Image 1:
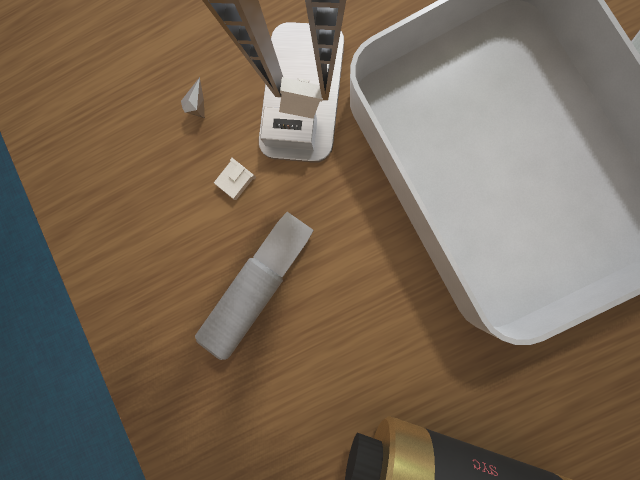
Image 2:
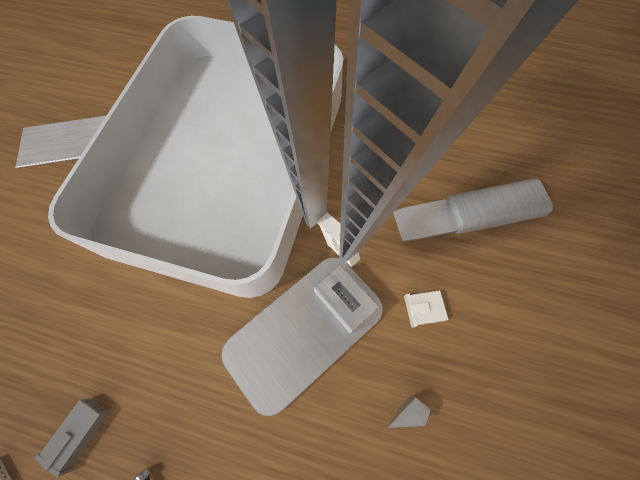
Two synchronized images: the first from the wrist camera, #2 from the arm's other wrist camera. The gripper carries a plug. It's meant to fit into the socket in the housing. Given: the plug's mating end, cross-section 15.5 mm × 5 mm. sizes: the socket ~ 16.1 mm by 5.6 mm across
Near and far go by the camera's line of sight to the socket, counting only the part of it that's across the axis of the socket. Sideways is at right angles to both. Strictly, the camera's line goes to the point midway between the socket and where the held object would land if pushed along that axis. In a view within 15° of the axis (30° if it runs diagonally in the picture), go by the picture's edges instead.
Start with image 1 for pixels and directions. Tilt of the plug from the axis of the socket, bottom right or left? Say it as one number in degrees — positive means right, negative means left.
-15.1
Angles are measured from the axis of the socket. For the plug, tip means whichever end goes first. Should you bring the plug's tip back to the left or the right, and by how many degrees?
The right, 15.1°
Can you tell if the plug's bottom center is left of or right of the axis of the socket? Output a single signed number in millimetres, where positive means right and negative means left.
7
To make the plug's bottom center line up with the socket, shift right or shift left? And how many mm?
7 mm left
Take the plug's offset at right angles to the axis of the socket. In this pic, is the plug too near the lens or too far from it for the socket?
Too near
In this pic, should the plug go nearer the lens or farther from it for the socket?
Farther
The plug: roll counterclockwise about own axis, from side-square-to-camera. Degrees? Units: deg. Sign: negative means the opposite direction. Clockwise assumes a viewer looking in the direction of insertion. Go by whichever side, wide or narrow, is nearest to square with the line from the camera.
7.5
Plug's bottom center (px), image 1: [296, 110]
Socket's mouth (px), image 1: [287, 124]
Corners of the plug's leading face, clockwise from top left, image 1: [280, 101], [314, 108], [313, 119], [278, 112]
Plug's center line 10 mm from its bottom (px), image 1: [299, 99]
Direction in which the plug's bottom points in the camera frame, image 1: [-0.19, 0.08, 0.98]
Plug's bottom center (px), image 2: [343, 252]
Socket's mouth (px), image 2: [345, 296]
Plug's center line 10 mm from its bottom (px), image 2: [339, 240]
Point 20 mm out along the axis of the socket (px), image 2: [348, 287]
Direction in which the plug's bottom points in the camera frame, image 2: [0.23, 0.51, 0.83]
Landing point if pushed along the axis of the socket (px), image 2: [340, 272]
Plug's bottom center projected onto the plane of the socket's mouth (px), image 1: [305, 137]
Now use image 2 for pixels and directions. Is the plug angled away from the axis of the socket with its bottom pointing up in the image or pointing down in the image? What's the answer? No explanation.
Down
